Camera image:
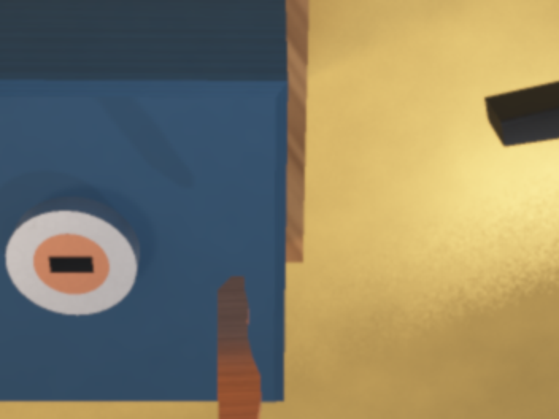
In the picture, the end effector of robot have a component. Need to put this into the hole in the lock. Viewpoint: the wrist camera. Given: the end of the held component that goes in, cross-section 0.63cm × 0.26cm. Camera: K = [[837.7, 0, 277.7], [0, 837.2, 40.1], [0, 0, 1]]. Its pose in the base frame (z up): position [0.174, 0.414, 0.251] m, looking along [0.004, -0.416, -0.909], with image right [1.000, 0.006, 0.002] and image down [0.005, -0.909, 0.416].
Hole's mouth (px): (71, 264)
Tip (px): (238, 282)
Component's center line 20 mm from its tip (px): (241, 383)
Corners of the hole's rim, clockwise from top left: (48, 256), (92, 256), (94, 272), (50, 272)
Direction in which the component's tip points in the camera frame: [-0.07, -0.41, 0.91]
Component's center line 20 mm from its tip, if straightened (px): (231, 384)
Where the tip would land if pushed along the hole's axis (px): (239, 258)
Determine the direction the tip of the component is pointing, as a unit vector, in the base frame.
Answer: [-0.07, 0.00, -1.00]
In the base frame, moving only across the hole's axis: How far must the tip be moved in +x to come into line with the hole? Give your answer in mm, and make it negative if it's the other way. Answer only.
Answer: -27
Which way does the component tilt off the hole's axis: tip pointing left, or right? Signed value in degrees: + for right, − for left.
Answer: -4
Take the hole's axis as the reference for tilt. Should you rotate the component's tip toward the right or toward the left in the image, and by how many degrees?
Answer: Toward the right, 4°
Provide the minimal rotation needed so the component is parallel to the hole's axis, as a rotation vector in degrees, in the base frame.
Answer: [0, -4, 0]
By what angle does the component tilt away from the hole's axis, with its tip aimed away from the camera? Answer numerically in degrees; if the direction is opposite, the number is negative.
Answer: 1
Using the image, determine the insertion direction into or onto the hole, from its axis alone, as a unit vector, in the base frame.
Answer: [0.00, 0.00, -1.00]
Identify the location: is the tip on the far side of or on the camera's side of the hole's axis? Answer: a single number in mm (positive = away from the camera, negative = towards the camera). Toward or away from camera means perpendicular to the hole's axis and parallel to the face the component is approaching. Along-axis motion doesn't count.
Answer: -7
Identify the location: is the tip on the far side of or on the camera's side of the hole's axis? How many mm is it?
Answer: Camera's side, 7 mm
